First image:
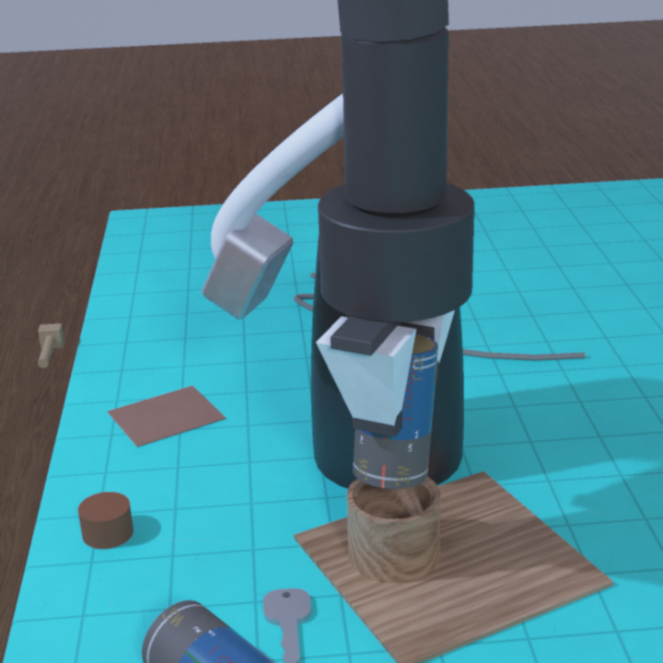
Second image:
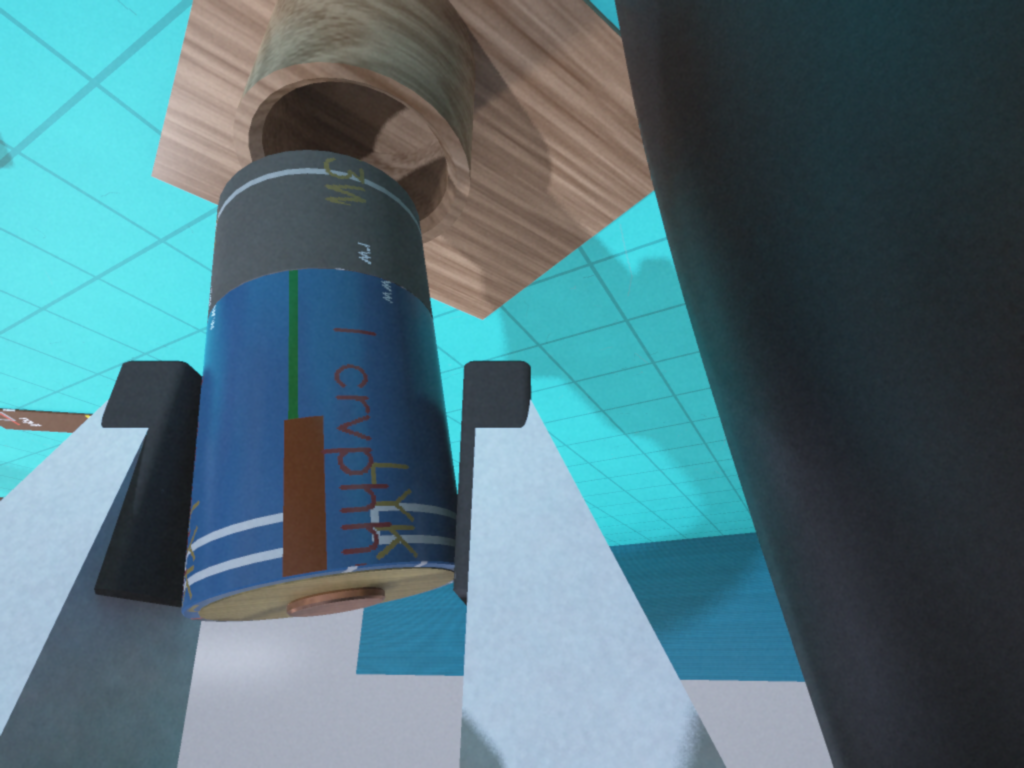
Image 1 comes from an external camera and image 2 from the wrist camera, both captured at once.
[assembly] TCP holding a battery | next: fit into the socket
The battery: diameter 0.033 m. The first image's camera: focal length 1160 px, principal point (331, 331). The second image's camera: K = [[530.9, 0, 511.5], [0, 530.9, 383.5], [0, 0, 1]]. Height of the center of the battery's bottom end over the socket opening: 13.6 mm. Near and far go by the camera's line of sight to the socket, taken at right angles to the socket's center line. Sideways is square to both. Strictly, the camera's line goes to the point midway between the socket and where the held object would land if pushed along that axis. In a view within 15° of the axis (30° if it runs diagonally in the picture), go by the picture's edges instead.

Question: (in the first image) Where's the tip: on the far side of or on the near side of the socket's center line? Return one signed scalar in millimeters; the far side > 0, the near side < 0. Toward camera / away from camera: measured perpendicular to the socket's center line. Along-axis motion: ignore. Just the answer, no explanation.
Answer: -3.5

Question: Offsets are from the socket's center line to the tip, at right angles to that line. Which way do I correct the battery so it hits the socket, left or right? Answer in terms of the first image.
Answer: right

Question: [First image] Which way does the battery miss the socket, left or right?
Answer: left

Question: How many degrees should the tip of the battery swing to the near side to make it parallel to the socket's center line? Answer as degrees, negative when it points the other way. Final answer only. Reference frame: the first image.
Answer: -9

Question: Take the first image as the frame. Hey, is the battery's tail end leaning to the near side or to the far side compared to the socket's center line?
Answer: Far side

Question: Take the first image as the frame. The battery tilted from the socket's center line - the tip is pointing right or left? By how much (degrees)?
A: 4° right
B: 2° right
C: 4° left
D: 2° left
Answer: C

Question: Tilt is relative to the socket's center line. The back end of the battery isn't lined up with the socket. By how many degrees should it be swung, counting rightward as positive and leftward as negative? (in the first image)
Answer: -4°
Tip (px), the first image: (390, 473)
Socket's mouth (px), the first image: (393, 494)
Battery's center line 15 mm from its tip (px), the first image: (392, 442)
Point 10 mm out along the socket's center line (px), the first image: (393, 475)
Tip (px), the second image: (325, 228)
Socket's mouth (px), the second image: (357, 174)
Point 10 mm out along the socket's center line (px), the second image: (349, 214)
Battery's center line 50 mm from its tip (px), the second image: (334, 509)
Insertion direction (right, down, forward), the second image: [0.00, -0.89, 0.46]
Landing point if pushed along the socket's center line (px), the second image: (336, 173)
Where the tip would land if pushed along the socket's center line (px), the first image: (390, 499)

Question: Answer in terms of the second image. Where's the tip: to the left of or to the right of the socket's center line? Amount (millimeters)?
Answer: Left, 3.5 mm

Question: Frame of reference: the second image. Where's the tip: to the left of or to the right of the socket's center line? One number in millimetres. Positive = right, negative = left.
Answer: -3.5
